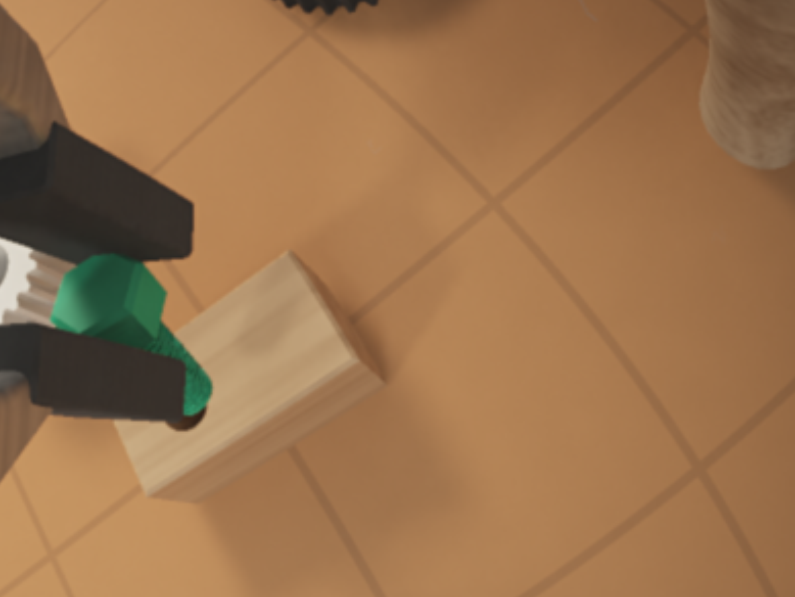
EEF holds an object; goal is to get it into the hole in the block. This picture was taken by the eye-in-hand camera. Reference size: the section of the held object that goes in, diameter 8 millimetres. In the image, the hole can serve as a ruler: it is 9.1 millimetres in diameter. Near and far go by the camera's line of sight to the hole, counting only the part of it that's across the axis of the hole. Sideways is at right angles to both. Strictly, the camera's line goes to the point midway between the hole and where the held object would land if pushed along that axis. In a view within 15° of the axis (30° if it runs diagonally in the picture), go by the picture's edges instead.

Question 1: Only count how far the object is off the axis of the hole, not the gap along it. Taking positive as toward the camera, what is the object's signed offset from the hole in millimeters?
+5.9 mm

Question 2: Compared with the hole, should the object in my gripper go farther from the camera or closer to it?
It should go farther from the camera.

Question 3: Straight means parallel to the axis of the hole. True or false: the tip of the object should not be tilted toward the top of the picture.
False

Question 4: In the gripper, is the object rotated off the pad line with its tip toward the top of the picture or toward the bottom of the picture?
Down

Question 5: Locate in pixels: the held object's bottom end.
[190, 393]

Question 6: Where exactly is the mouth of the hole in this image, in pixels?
[183, 405]

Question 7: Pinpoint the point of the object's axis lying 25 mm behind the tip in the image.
[108, 306]

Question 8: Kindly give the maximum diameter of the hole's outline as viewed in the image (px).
54 px

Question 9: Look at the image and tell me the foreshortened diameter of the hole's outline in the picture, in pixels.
46 px

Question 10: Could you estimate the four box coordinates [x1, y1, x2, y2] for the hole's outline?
[160, 378, 207, 431]

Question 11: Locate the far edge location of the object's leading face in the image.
[171, 386]

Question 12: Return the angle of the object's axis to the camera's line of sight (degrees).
38°

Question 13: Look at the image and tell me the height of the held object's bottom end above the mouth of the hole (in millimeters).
9.2 mm

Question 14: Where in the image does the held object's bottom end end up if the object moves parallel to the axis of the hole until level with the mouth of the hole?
[217, 403]
